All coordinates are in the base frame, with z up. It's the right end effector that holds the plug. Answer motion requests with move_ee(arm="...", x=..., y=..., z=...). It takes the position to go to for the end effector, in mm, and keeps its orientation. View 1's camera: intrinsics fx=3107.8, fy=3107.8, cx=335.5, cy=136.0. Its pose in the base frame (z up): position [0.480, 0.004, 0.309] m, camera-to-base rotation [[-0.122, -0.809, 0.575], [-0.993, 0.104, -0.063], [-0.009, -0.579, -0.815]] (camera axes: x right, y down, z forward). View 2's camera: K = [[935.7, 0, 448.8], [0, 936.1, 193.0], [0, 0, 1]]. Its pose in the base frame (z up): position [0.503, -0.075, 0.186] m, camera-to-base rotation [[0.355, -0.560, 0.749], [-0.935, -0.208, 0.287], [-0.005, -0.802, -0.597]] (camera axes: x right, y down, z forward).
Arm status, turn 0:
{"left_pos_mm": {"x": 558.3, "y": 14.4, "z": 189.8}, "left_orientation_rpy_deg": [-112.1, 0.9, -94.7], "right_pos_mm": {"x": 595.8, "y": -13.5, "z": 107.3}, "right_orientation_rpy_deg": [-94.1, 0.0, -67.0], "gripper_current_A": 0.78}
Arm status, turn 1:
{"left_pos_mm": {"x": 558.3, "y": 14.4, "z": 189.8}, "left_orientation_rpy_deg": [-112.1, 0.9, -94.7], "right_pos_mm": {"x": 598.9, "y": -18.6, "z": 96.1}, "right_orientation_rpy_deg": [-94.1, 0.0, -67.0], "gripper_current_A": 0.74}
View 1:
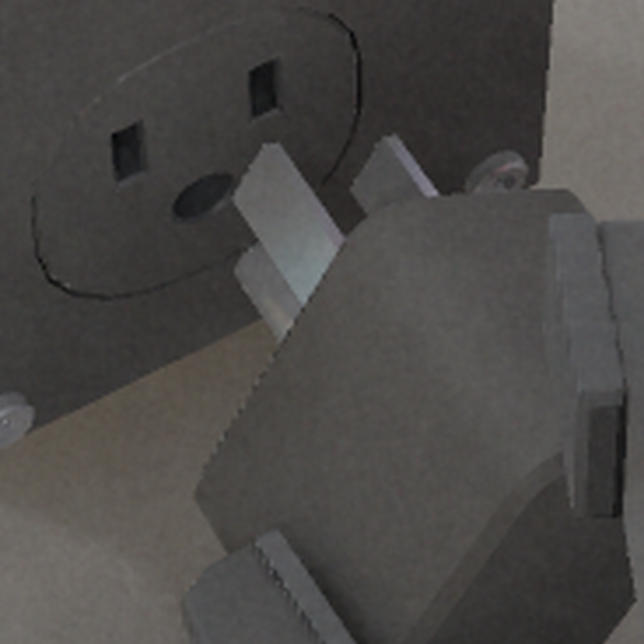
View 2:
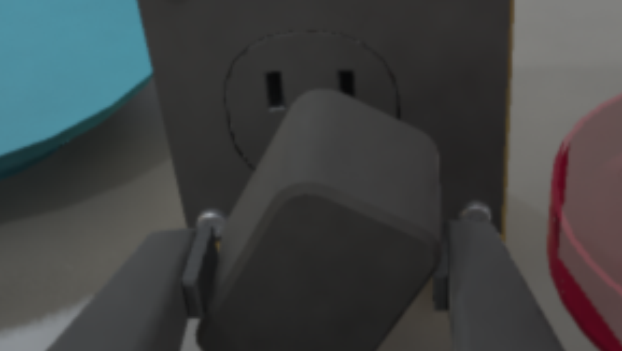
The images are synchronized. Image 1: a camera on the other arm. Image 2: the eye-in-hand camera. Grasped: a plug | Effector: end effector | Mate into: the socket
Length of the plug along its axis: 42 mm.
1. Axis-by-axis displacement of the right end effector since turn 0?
{"x": 3.1, "y": -5.1, "z": -11.2}
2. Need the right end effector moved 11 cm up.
move_ee(arm="right", x=598.9, y=-18.6, z=206.1)
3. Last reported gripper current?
0.74 A
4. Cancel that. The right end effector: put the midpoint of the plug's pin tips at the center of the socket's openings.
move_ee(arm="right", x=603.7, y=-12.0, z=97.5)
